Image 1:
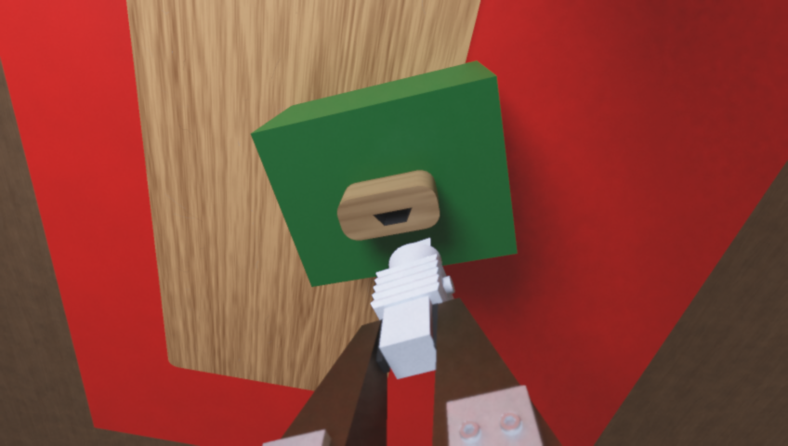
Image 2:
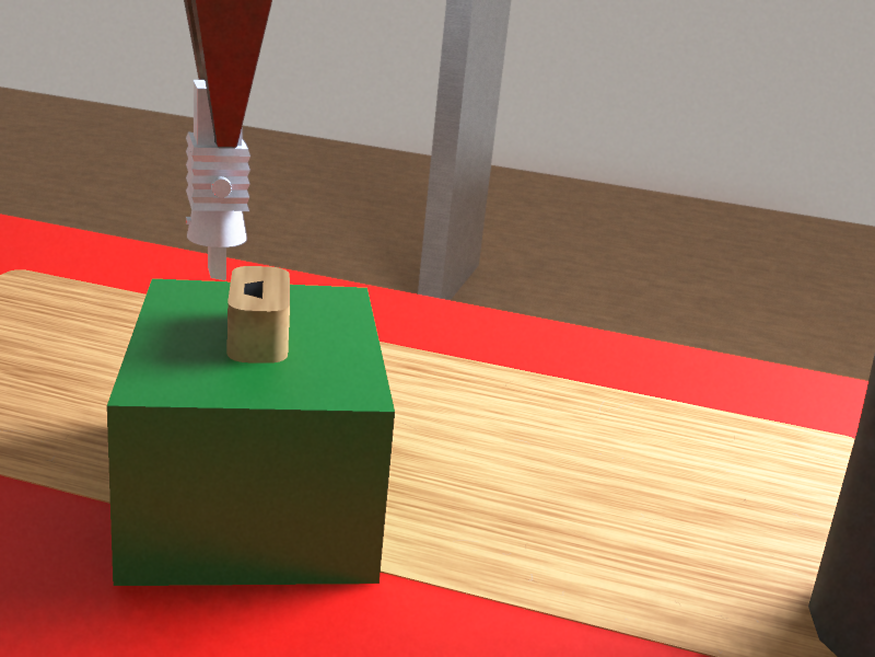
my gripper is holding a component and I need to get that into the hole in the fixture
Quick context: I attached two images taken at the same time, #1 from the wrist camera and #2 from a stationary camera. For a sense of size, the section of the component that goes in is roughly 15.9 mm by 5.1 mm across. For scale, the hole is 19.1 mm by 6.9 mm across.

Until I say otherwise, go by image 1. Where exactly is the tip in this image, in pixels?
(415, 247)

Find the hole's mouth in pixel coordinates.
(393, 217)

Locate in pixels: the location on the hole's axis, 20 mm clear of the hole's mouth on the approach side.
(391, 238)

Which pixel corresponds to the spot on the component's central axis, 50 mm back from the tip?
(413, 321)

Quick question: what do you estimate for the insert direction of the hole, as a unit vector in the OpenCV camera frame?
[0.06, -0.46, 0.89]

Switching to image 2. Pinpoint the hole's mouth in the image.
(253, 289)

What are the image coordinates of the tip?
(216, 273)

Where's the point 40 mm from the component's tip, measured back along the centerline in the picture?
(217, 163)

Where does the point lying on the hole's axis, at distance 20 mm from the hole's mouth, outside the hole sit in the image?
(254, 237)

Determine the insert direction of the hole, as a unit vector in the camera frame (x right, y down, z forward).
[-0.10, 0.92, 0.38]

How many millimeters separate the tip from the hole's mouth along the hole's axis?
8.3 mm

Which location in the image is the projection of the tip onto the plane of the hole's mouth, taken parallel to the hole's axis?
(216, 295)

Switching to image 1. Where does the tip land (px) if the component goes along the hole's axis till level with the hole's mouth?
(415, 238)

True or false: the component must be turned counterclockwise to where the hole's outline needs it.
False

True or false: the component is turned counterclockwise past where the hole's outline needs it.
True

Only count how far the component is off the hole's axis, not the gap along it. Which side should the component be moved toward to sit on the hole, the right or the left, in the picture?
left

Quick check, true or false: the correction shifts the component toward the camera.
True

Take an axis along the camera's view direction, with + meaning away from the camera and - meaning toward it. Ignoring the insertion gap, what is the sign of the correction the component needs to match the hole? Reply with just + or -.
-
